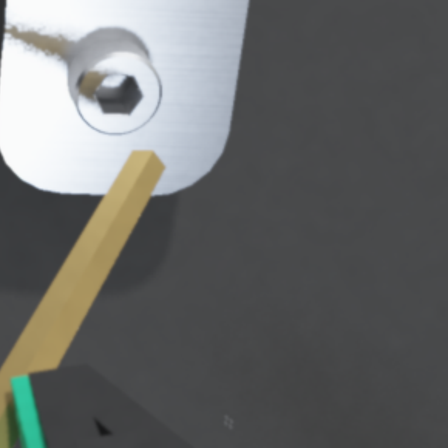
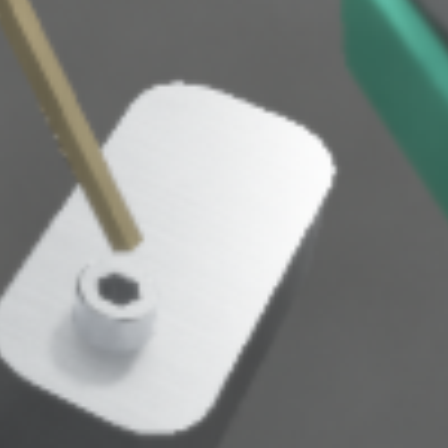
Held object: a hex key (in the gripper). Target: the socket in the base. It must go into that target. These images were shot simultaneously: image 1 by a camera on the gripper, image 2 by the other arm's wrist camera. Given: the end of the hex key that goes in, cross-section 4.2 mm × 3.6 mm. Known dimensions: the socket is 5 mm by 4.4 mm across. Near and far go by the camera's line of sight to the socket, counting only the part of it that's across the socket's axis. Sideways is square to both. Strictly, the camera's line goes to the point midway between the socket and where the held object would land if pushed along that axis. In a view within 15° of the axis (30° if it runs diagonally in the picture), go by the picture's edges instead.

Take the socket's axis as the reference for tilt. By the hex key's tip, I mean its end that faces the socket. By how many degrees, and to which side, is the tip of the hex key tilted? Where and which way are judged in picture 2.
27° to the right

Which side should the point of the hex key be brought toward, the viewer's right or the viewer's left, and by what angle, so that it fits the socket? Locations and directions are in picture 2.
The viewer's left, 27°

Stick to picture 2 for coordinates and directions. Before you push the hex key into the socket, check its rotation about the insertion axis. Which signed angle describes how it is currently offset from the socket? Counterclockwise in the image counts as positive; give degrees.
+13°

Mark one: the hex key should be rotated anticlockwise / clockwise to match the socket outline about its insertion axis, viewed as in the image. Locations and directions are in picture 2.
clockwise
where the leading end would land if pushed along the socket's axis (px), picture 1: [124, 125]
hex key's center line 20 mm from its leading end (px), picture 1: [85, 269]
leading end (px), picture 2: [126, 242]
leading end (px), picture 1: [145, 165]
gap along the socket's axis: 11.0 mm
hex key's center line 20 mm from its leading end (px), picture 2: [60, 107]
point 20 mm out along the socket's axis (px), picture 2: [139, 161]

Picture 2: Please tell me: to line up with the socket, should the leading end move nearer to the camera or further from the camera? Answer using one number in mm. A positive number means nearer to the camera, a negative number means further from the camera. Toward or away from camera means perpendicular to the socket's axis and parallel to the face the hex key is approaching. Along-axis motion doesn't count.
-3.4

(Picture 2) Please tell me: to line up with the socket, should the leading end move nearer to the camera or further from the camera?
further
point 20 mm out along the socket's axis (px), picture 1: [159, 169]
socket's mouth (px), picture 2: [118, 288]
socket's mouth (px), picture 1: [118, 95]
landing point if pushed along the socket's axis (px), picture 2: [114, 311]

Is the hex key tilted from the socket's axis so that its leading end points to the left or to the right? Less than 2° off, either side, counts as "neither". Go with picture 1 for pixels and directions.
right
